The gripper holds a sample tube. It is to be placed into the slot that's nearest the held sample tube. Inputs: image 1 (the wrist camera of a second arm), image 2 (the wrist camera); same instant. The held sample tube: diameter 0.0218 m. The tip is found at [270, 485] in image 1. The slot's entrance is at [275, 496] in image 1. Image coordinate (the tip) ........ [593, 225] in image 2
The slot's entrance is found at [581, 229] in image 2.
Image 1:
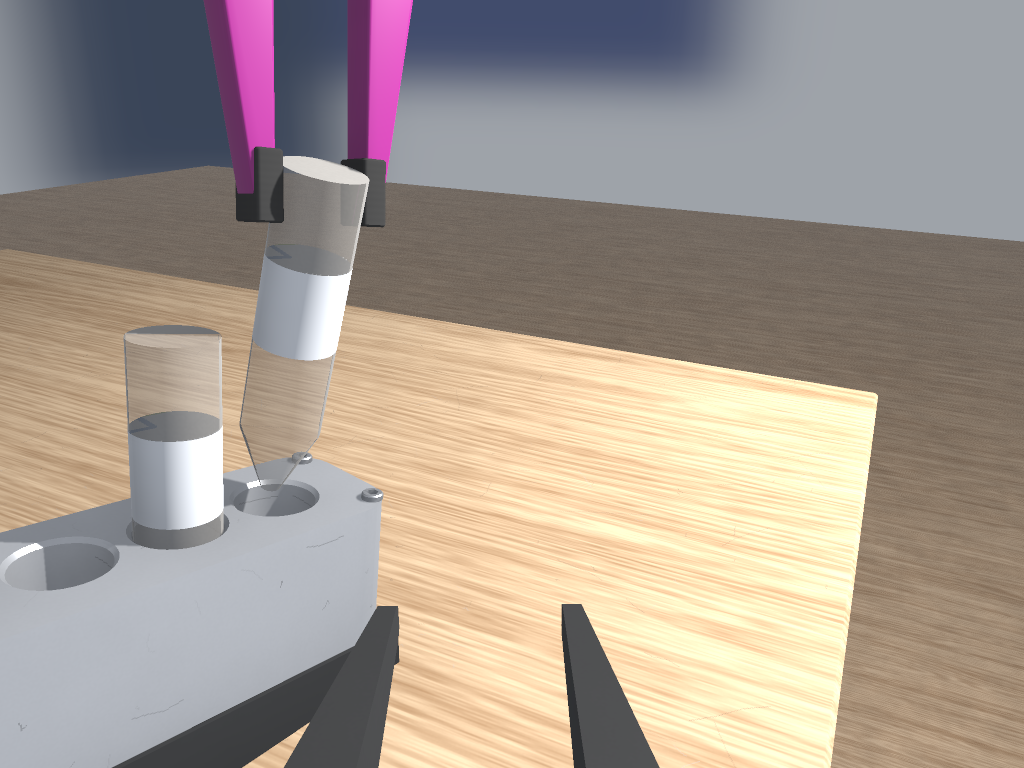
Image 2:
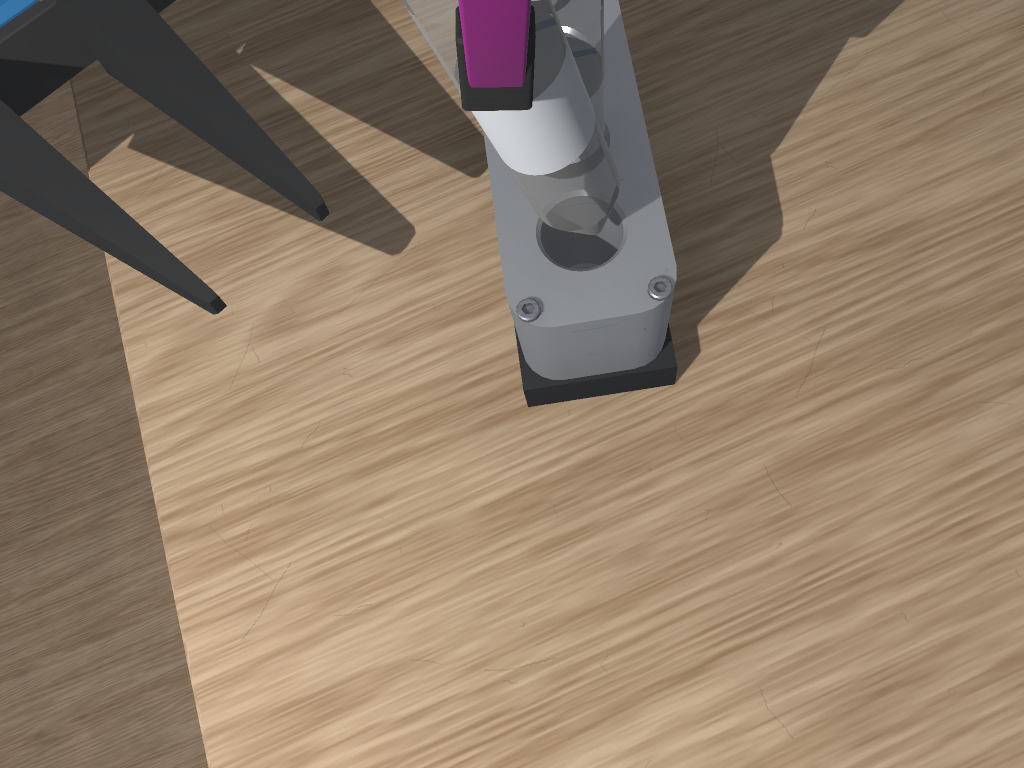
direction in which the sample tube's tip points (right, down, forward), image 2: [0.32, 0.26, 0.91]
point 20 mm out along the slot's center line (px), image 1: [275, 431]
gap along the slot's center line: 2.1 mm
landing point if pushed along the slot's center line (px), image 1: [270, 492]
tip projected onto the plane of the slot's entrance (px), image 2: [593, 229]
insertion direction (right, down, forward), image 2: [0.12, 0.31, 0.94]
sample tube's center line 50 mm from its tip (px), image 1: [297, 328]
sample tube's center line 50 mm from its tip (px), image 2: [539, 118]
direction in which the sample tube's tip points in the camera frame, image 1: [-0.26, 0.88, 0.40]
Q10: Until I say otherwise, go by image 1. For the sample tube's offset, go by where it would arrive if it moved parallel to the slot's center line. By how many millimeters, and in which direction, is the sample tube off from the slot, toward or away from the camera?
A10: 3.0 mm away from the camera
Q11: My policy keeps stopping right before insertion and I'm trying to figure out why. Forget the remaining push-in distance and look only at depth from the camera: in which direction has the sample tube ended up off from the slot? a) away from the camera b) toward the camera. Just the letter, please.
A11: a
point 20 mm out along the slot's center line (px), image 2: [578, 189]
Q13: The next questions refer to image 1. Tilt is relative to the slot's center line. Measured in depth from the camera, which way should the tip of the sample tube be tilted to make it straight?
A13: Toward the camera
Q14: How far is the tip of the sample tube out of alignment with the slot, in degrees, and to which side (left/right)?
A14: 7 degrees, left
